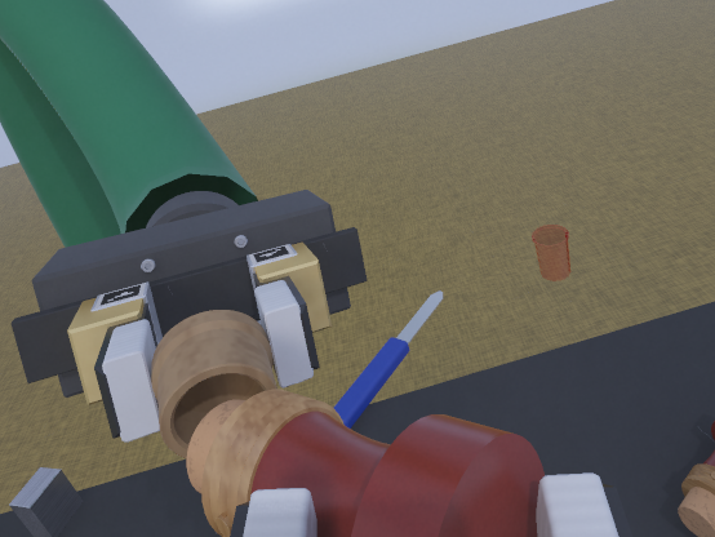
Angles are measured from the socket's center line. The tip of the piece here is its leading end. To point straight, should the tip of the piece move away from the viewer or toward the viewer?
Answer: toward
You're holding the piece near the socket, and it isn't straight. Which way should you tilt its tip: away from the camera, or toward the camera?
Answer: toward
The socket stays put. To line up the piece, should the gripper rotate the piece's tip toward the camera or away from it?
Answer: Rotate the tip 16.8° toward the camera.
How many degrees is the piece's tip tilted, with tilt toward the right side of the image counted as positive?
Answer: -30.4°
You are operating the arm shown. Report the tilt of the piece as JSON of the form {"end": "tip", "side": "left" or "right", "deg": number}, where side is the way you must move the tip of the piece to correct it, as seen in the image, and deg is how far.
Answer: {"end": "tip", "side": "right", "deg": 30.4}
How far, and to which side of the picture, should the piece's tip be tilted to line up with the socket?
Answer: 30.4° to the right
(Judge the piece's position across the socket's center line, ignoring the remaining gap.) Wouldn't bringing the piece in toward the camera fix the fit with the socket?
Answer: Yes
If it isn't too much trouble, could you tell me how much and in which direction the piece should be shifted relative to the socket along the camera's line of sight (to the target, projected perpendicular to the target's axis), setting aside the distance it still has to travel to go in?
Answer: 2 mm toward the camera
